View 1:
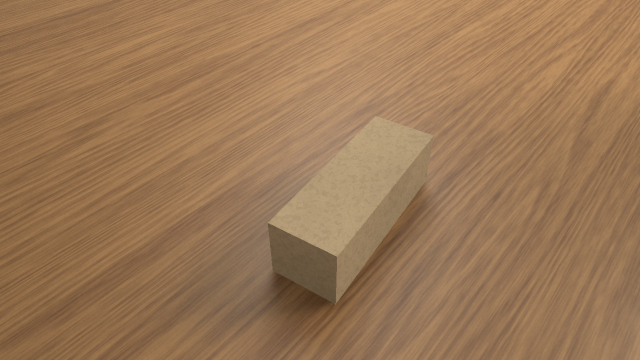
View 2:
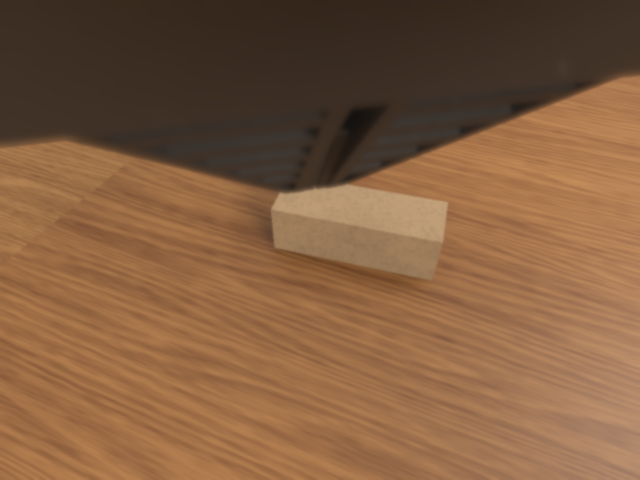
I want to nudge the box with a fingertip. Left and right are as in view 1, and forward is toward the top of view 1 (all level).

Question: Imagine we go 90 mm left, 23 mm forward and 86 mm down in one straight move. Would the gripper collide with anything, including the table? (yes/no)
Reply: no
